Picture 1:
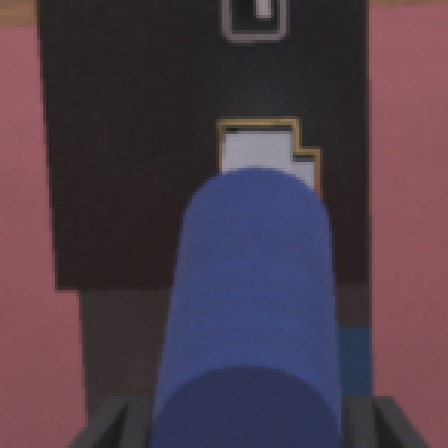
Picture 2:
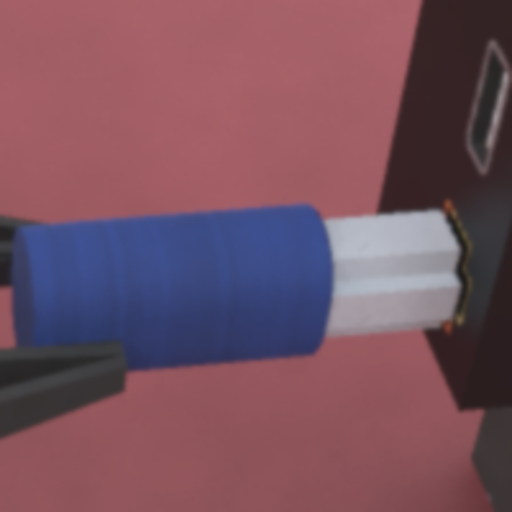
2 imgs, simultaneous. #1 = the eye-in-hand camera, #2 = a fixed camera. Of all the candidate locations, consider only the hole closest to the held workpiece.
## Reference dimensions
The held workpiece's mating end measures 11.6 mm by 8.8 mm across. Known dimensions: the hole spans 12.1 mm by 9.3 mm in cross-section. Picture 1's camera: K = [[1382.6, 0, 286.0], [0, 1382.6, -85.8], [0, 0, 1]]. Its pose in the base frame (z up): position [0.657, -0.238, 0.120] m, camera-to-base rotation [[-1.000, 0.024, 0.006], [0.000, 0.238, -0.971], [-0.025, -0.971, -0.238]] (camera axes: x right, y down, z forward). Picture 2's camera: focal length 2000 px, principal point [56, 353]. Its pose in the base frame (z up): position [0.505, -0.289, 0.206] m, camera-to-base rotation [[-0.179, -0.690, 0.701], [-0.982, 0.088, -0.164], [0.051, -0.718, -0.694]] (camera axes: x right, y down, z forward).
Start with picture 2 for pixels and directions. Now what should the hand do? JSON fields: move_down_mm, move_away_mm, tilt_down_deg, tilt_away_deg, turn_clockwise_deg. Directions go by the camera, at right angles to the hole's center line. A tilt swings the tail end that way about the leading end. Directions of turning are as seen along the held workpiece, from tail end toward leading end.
{"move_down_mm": -0.2, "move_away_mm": -0.2, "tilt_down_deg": 0, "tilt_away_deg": 0, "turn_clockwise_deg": 0}

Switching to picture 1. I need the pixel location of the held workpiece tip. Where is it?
[260, 184]

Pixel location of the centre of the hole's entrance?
[259, 179]

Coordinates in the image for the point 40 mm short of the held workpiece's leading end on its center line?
[250, 412]

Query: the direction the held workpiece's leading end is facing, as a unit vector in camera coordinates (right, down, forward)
[0.00, -0.24, 0.97]

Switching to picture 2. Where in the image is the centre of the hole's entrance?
[448, 266]

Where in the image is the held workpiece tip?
[442, 269]

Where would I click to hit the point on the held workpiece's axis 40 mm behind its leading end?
[92, 298]

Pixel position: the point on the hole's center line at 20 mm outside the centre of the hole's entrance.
[276, 281]

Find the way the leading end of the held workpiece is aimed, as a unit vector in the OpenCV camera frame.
[0.98, -0.09, 0.17]

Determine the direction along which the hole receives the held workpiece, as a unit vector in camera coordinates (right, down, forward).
[0.98, -0.09, 0.16]

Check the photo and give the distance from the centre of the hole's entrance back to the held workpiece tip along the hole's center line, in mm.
0.7 mm

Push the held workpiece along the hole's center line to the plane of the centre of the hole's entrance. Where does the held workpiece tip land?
[448, 268]

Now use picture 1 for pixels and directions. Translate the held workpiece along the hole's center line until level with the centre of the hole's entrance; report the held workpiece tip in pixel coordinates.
[260, 181]
